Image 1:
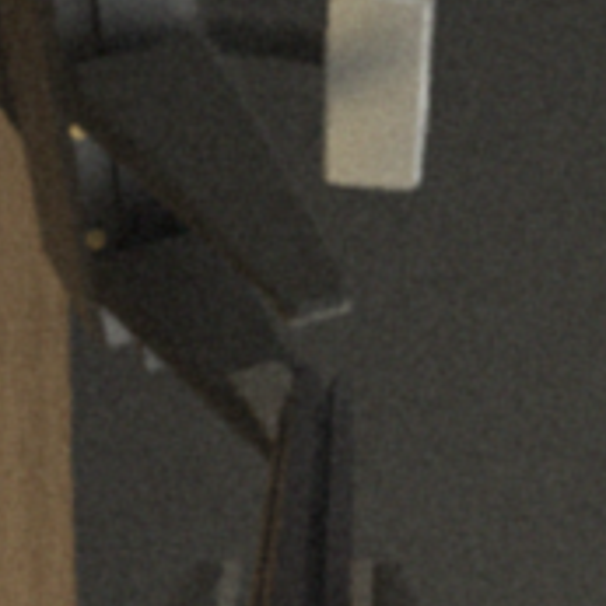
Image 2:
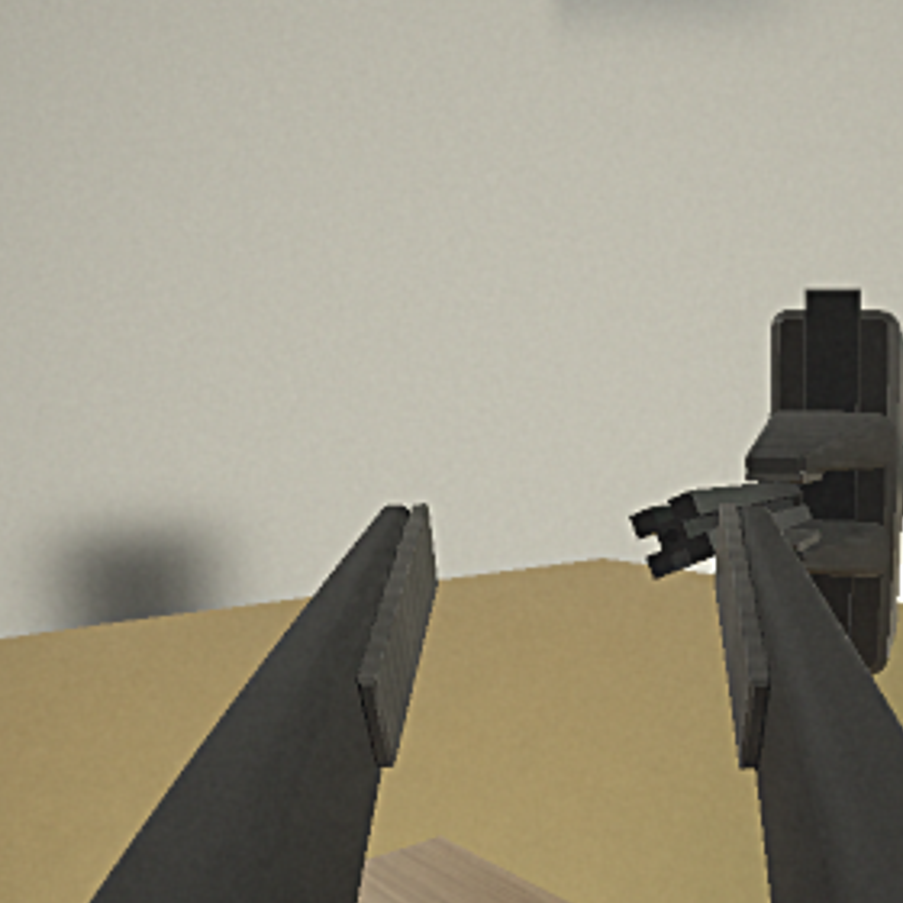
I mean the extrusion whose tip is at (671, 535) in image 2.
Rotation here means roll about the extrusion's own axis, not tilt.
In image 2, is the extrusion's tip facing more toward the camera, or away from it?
toward

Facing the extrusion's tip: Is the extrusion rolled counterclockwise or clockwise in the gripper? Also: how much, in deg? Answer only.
counterclockwise, 24°

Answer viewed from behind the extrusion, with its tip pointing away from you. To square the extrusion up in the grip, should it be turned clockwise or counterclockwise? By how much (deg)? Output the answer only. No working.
counterclockwise, 24°
